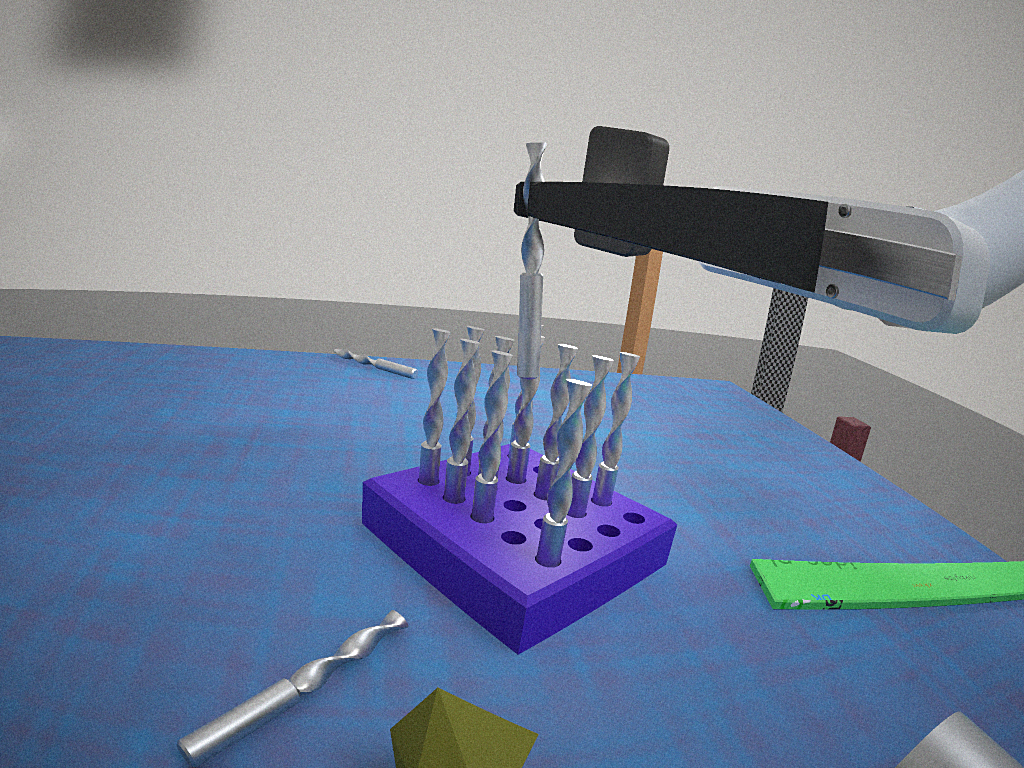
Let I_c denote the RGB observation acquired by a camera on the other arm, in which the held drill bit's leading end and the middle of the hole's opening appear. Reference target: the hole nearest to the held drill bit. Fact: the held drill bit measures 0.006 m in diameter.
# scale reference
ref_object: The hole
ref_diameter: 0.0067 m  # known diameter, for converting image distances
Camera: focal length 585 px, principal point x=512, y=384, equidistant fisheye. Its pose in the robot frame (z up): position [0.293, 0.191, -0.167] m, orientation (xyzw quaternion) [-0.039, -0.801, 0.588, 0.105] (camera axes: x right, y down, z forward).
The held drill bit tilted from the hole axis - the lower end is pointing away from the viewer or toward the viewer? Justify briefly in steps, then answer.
If it were straight, the held drill bit would be seen about 74° from end-on
It's seen about 77° from end-on
Its rear end leans 77 - 74 = 3° away from the viewer, so its lower end points toward the viewer
Answer: toward
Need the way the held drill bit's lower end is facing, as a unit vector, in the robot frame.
[-0.08, 0.07, -0.99]
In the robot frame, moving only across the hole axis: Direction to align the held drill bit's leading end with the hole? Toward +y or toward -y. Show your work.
Move to the right ≈ 1.3 mm, along [-0.97, 0.25, 0.00]
Move away from the viewer ≈ -1.2 mm, along [-0.25, -0.97, 0.00]
y: 1.3 × 0.25 + -1.2 × -0.97 = 1.5 mm
Answer: +y
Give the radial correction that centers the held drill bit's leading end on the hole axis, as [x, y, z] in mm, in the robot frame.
[-1.0, 1.5, 0.0]
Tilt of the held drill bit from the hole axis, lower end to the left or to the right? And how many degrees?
5° right
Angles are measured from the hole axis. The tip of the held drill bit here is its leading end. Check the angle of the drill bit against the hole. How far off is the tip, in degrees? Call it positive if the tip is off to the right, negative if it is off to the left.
+5°
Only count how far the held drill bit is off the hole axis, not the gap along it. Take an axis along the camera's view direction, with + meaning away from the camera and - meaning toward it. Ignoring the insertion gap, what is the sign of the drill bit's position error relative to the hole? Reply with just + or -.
+
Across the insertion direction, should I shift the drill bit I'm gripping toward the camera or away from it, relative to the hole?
I should shift it toward the camera.
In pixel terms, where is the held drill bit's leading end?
x=527, y=377
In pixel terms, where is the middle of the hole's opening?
x=514, y=505
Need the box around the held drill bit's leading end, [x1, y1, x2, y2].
[519, 375, 536, 379]
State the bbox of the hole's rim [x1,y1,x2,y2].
[503, 500, 526, 511]
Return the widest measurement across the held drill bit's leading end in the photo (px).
18
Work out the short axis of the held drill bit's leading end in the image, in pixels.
4
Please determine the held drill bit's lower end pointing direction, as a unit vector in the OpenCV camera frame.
[-0.03, 0.97, 0.24]
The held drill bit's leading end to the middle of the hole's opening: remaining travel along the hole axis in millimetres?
37.8 mm
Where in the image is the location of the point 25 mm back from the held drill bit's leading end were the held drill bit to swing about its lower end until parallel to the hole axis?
x=540, y=283
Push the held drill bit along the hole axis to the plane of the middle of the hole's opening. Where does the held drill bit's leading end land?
x=510, y=503
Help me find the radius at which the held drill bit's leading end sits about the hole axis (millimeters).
1.8
